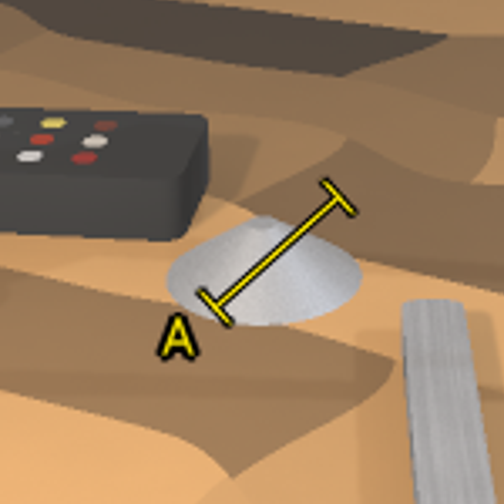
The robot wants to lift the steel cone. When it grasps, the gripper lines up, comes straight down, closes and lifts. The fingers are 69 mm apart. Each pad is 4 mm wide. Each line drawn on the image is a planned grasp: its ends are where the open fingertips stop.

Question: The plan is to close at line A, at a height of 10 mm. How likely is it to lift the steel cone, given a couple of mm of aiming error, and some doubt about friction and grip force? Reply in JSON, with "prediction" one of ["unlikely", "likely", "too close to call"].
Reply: {"prediction": "unlikely"}
